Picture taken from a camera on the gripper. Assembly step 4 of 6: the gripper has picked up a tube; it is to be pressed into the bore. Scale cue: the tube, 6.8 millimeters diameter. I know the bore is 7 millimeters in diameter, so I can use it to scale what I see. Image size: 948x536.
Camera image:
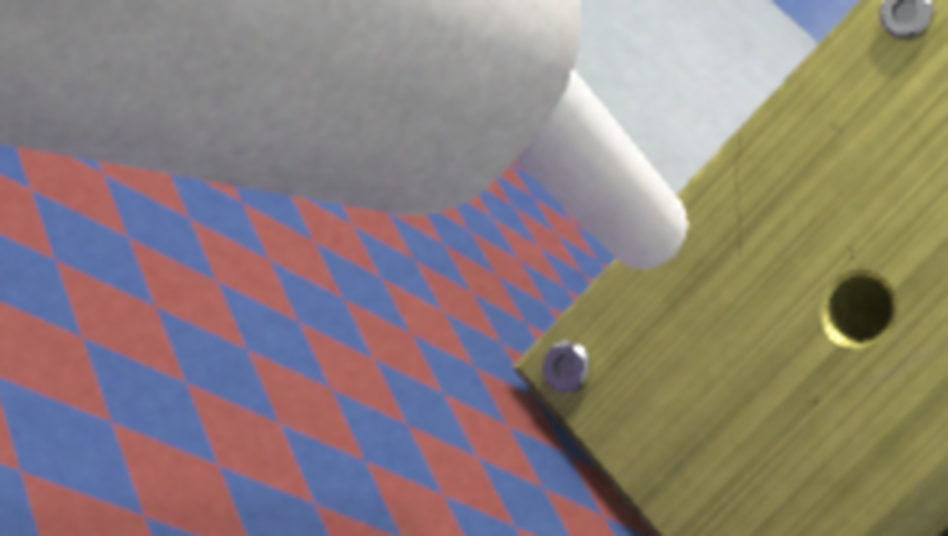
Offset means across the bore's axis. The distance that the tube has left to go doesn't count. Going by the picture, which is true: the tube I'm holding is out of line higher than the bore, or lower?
higher
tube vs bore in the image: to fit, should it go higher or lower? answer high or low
low
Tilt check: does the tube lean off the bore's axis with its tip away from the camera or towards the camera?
Away
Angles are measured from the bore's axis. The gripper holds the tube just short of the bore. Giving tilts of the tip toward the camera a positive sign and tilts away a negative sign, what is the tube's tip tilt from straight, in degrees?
-5°
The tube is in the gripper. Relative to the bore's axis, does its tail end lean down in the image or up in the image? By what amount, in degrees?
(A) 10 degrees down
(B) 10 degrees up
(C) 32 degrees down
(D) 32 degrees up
B
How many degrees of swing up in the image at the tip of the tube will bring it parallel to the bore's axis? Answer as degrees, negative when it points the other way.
10
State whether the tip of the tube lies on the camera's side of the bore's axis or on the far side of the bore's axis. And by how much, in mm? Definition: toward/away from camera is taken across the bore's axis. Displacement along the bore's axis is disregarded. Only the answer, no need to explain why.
Far side, 4.0 mm
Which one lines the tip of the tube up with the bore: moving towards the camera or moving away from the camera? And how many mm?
Towards, 4.0 mm
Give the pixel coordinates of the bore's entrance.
(858, 308)
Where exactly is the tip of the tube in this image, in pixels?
(645, 227)
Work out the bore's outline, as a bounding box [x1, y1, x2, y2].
[826, 274, 891, 342]
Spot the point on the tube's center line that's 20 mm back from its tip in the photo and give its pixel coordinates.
(571, 147)
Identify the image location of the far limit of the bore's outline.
(828, 297)
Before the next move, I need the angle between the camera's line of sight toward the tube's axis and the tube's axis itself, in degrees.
22 degrees
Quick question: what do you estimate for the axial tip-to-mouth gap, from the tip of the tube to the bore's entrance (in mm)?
48.6 mm
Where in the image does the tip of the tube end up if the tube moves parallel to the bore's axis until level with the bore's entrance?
(825, 290)
